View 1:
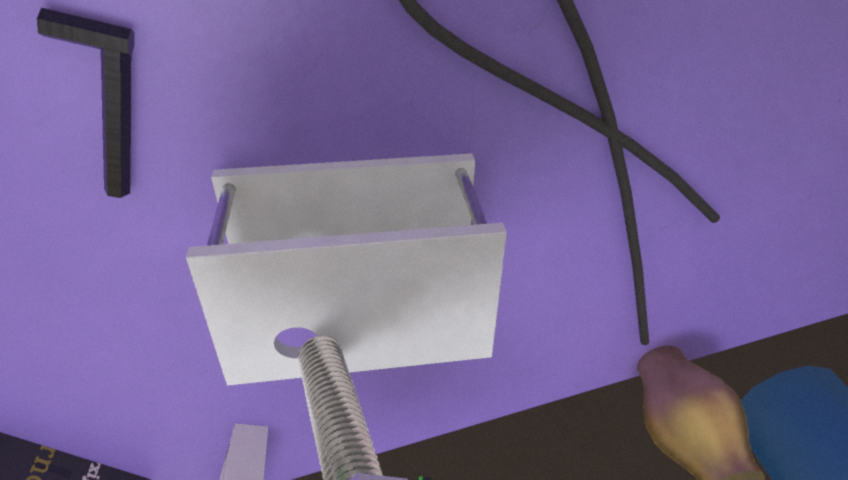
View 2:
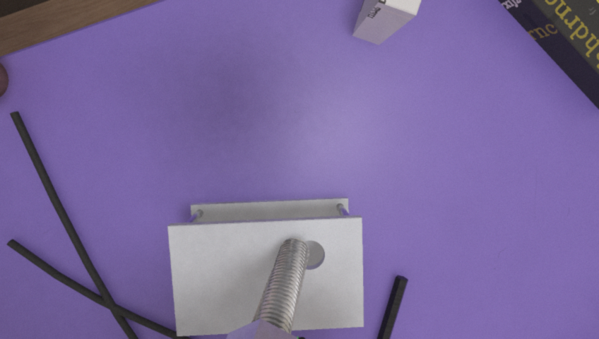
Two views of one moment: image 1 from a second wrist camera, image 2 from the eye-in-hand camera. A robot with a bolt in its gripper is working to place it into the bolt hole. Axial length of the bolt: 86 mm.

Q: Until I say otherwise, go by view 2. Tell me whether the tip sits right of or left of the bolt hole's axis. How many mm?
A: Left, 7.4 mm
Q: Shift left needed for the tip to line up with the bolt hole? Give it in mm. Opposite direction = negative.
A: -7.4
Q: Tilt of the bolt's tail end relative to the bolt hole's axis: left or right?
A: Left
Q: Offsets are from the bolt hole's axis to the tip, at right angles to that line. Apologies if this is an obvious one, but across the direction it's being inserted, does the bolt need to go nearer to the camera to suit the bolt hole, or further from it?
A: further
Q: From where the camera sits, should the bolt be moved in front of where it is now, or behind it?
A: behind
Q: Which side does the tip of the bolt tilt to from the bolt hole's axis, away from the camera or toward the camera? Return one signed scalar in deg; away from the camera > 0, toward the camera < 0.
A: -11
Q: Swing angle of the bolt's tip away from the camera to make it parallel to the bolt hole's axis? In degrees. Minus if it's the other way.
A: 11
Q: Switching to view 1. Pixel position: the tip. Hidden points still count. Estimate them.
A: [319, 352]
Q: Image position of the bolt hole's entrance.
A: [296, 343]
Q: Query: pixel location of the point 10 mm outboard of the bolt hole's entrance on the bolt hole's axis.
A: [295, 364]
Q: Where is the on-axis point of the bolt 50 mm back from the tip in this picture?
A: [346, 454]
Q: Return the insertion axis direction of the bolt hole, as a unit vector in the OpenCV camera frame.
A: [-0.14, -0.60, 0.79]
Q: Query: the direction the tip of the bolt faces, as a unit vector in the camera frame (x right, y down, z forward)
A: [-0.32, -0.41, 0.86]
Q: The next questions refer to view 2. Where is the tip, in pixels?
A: [295, 250]
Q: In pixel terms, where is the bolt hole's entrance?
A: [309, 255]
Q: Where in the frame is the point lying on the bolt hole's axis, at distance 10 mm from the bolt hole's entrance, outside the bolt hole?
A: [310, 262]
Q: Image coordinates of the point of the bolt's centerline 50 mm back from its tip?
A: [275, 313]
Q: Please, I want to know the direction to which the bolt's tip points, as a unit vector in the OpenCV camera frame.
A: [0.15, -0.33, 0.93]
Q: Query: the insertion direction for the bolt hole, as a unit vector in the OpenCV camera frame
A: [-0.03, -0.13, 0.99]
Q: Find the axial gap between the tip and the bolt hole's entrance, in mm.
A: 2.1 mm
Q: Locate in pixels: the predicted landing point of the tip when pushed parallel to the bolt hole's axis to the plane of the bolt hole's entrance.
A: [295, 248]
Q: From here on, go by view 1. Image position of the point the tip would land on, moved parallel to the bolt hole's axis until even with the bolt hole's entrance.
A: [319, 348]
